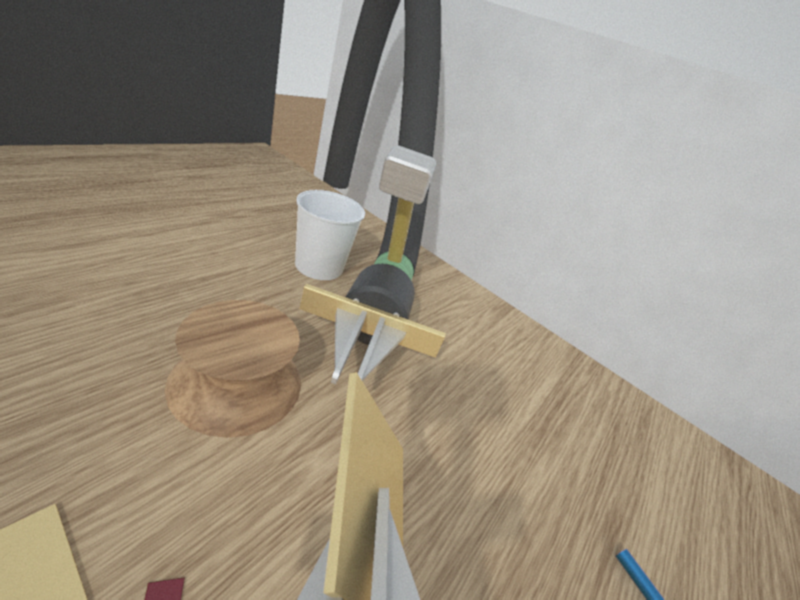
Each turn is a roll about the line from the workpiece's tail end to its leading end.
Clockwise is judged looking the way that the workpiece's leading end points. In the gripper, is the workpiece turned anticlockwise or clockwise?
anticlockwise
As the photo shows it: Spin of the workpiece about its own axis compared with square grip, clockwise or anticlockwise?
anticlockwise
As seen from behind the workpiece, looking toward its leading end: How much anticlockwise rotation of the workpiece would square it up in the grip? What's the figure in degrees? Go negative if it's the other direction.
-15.5
